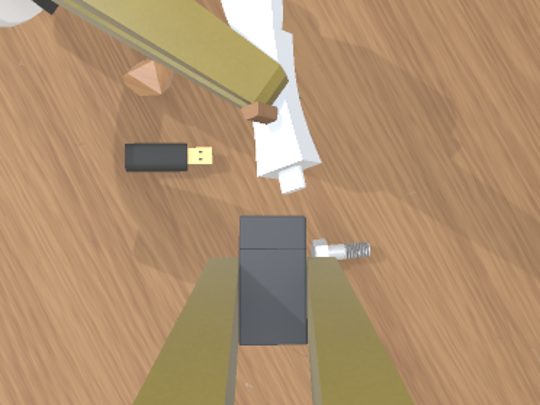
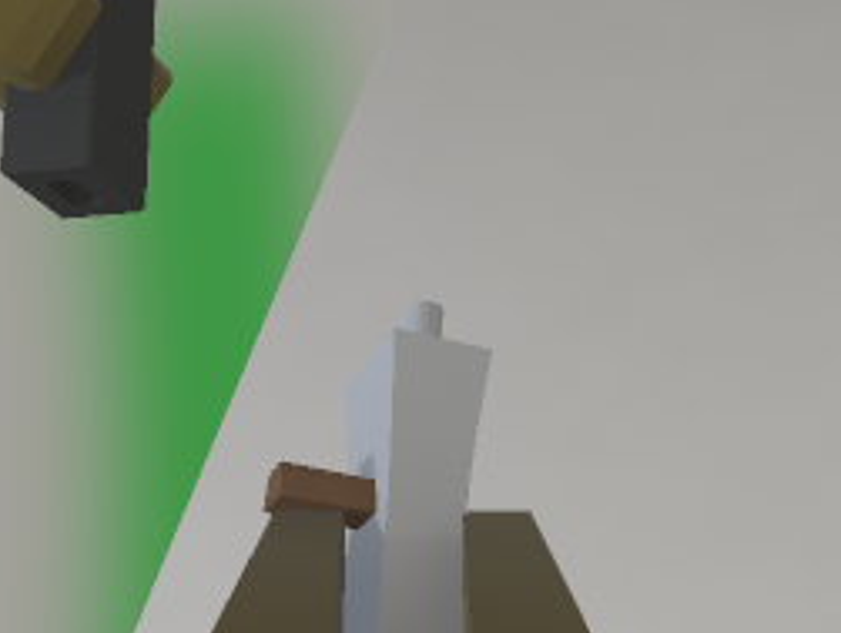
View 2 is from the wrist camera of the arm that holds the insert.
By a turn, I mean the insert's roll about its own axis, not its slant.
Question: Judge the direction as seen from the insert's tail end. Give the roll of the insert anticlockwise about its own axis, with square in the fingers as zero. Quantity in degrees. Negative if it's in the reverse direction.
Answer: -20.0
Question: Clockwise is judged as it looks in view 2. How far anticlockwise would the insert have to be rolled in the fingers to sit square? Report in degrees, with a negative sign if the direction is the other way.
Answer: 20.0
